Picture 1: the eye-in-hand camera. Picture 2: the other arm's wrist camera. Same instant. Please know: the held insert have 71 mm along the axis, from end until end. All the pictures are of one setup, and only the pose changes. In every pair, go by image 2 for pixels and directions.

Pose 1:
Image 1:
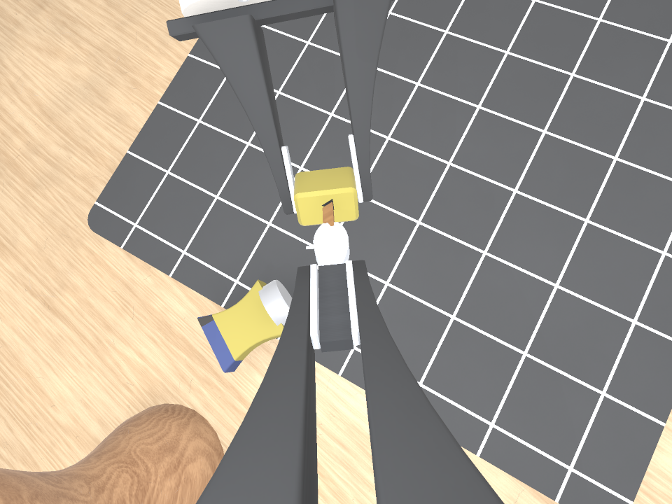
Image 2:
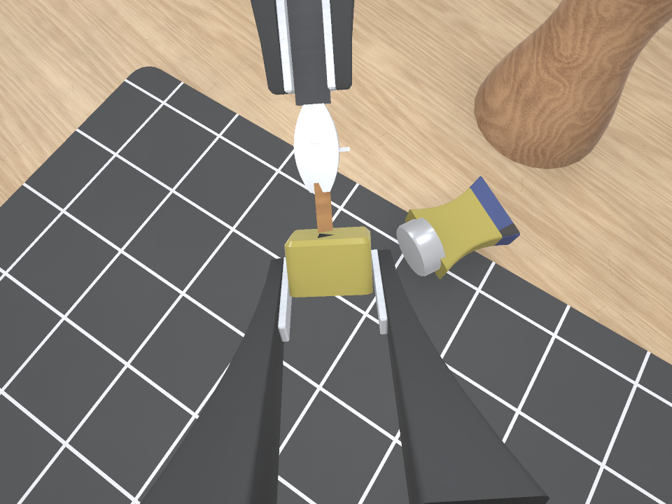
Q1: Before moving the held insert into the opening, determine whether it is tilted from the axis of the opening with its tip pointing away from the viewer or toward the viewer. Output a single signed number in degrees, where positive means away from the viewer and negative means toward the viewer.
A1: 0
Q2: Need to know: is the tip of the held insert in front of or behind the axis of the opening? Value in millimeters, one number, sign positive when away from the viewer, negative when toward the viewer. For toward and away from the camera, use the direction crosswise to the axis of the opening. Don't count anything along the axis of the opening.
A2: 0.0
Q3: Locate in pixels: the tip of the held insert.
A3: (323, 230)
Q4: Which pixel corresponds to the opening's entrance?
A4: (323, 235)

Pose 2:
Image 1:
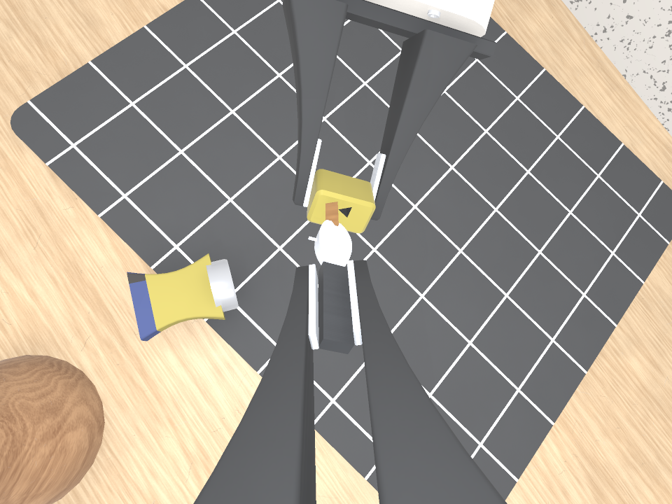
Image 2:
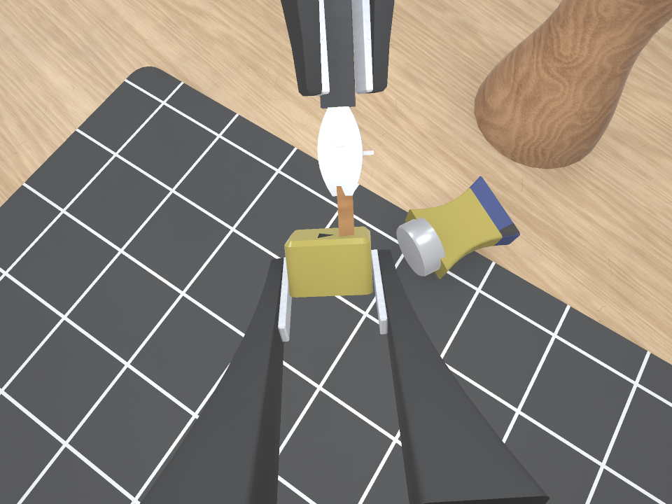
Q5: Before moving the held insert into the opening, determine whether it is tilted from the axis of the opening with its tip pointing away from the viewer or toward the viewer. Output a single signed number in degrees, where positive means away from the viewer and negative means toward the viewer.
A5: -1
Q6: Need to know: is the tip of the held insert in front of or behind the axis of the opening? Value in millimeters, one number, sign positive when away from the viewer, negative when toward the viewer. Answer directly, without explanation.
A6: -2.0
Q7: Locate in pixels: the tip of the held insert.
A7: (344, 234)
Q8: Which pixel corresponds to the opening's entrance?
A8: (323, 235)
